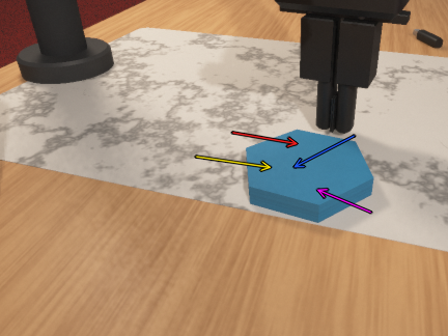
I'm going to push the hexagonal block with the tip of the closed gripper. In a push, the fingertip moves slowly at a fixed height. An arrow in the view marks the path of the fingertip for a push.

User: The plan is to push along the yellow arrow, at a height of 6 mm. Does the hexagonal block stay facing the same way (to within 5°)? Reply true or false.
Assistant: true
